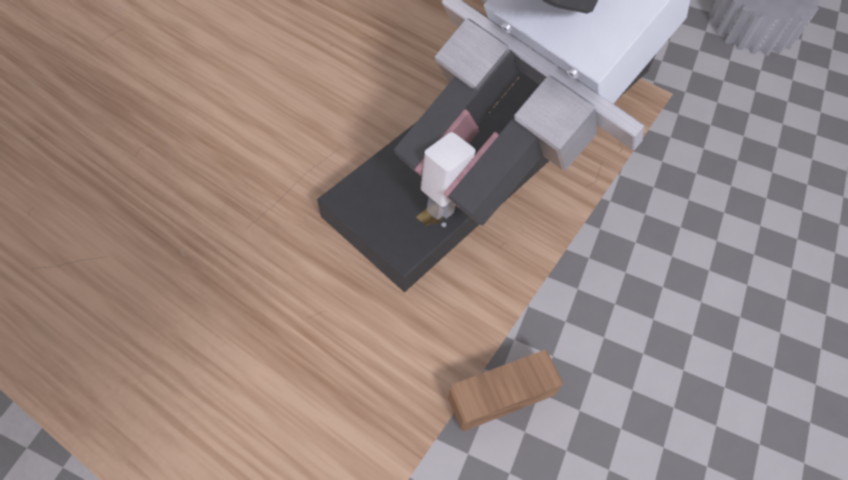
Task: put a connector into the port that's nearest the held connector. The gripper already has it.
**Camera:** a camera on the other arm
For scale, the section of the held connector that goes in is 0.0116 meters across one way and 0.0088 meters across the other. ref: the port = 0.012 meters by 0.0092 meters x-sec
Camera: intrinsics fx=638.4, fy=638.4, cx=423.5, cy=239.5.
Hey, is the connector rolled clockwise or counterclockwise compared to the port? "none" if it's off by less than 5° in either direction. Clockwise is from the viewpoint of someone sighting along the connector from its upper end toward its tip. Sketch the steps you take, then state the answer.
Across its tip, its midline runs from x=433, y=202 to x=448, y=214
Matched to the port, that would run from x=433, y=202 to x=448, y=214
So it's rolled about 0°
=> none
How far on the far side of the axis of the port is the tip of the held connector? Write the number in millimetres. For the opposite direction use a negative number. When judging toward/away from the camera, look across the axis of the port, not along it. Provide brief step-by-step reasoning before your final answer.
Tip at x=441, y=208, port at x=430, y=213
Gap along the axis ≈ 10.6 mm
Pushed straight in, it lands at x=439, y=220
Its miss has a component of 6.2 px to the near side
Scale that way ≈ 1.83 px/mm
Offset = 6.2 / 1.83 = 3.4 mm
=> -3.4
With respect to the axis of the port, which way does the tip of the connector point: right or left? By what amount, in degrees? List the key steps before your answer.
Tip at x=441, y=208
30 mm back along its center line: x=447, y=166
If it were straight, that would be at x=444, y=168
The difference has a component of 3.3 px right
At about 2.45 px/mm, that's 3.3 / 2.45 = 1.3 mm
Its upper end leans asin(1.3 / 30) = 2° that way, so its tip points left
=> left, 2°
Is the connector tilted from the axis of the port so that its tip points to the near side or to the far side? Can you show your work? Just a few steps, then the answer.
If it were straight, the connector would be seen about 33° from end-on
It's seen about 36° from end-on
Its upper end leans 36 - 33 = 3° to the far side, so its tip points to the near side
=> near side
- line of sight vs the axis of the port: 32°
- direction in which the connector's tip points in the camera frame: [-0.07, 0.54, 0.84]
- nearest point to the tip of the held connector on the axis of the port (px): x=431, y=201
